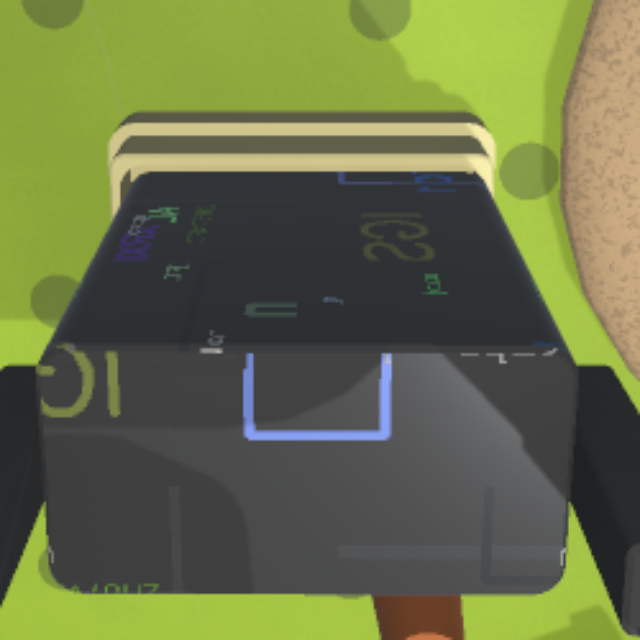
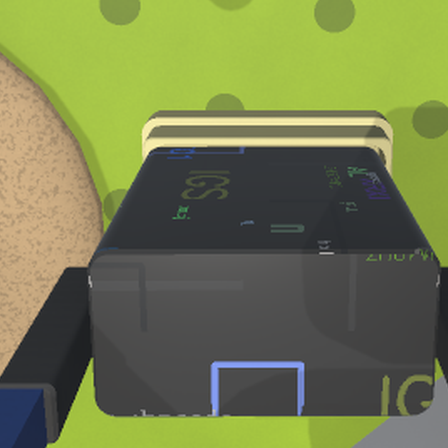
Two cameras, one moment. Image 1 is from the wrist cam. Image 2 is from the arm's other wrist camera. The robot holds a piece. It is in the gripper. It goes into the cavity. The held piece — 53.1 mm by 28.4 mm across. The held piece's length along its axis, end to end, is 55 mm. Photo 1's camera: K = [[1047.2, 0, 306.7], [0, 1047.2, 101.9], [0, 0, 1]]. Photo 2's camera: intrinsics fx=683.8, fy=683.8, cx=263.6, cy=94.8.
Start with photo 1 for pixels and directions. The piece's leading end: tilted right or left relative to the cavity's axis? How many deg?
0 degrees

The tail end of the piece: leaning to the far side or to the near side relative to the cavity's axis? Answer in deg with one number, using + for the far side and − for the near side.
1

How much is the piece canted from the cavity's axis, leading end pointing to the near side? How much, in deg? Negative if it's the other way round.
1
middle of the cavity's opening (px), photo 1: [301, 257]
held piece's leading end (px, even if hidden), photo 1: [308, 260]
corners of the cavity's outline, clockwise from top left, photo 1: [118, 164], [484, 164], [476, 346], [126, 346]
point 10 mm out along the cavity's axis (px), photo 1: [301, 284]
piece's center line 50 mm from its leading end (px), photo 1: [307, 447]
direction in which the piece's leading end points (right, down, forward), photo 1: [0.01, -0.25, 0.97]
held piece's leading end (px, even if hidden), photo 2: [263, 204]
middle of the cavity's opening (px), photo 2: [267, 205]
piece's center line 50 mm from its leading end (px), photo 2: [264, 318]
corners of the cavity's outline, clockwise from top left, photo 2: [149, 144], [386, 144], [381, 263], [153, 263]
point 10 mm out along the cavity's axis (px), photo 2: [268, 222]
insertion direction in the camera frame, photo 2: [0.00, -0.22, 0.98]
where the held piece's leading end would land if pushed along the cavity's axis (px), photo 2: [263, 204]
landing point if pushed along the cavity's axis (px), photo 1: [308, 259]
